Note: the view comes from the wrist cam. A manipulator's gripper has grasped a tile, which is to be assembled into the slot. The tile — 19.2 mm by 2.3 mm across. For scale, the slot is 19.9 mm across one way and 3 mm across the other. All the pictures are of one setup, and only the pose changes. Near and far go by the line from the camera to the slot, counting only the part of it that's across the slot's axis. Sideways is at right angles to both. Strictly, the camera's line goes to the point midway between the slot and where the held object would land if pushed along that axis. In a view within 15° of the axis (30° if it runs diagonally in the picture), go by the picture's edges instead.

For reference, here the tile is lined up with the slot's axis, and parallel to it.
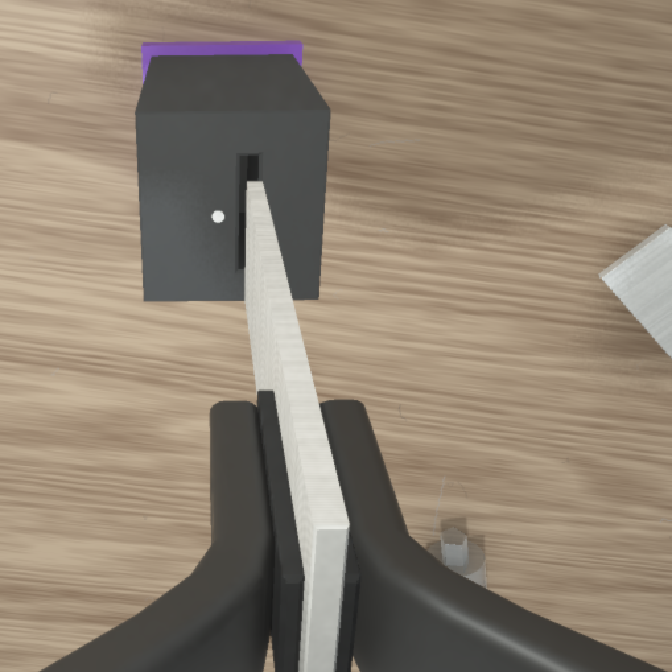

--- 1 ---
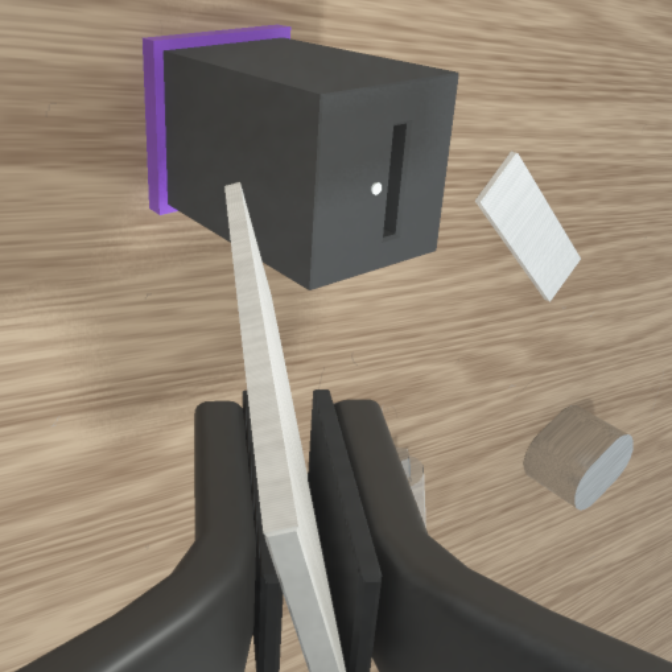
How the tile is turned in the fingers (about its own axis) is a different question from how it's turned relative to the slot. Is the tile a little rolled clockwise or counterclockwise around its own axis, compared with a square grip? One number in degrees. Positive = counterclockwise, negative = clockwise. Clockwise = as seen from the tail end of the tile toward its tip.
15
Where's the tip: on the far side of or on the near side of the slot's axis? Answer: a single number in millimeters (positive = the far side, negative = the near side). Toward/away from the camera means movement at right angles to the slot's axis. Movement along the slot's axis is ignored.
-26.1
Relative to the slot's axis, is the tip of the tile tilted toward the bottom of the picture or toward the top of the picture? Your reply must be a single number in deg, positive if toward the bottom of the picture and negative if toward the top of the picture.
-15
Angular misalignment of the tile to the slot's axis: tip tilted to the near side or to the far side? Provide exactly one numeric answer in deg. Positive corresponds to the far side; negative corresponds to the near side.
27
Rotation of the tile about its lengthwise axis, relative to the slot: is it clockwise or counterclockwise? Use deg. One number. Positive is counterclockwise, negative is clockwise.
15
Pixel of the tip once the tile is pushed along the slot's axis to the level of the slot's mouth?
(241, 238)
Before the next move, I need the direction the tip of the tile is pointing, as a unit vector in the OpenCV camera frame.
[0.00, -0.41, 0.91]

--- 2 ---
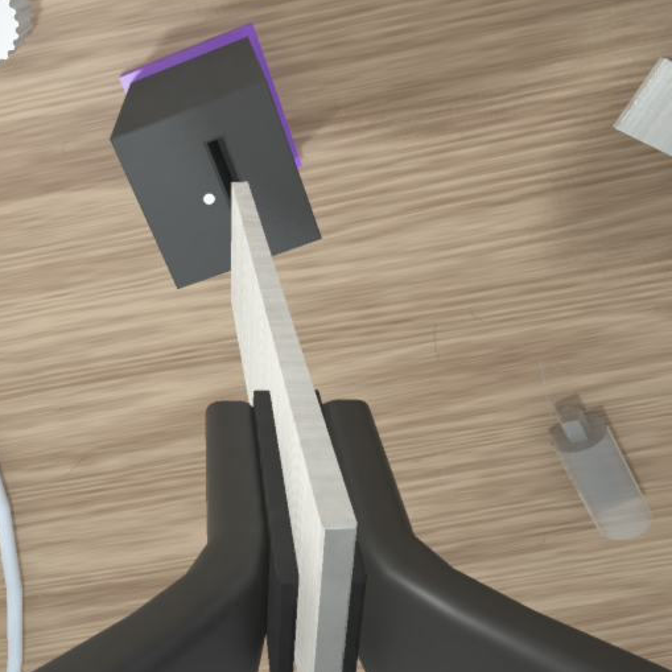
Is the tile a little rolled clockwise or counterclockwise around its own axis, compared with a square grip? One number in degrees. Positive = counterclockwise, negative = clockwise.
0
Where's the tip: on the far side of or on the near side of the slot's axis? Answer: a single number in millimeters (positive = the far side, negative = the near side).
-2.3
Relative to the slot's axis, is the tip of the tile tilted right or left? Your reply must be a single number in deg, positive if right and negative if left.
-2
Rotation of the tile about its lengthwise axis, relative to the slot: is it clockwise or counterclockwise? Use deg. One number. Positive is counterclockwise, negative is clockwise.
-21
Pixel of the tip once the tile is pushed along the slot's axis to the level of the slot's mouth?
(230, 178)
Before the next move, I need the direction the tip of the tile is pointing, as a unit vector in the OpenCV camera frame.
[-0.04, -0.41, 0.91]

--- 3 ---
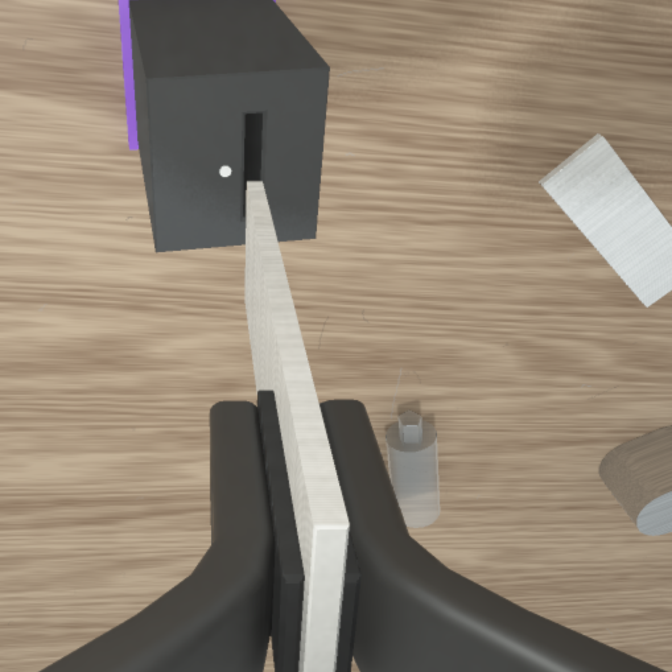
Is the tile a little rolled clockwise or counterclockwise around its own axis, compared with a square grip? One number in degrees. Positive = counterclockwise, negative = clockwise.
0
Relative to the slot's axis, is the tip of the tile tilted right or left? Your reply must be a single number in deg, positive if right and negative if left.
4
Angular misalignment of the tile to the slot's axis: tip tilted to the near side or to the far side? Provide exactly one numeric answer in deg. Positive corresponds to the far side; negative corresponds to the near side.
11
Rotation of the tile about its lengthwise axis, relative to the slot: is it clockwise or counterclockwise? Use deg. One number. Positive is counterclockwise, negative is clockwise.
-1
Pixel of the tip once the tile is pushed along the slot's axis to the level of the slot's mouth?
(228, 176)
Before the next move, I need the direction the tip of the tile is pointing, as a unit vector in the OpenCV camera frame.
[0.00, -0.41, 0.91]
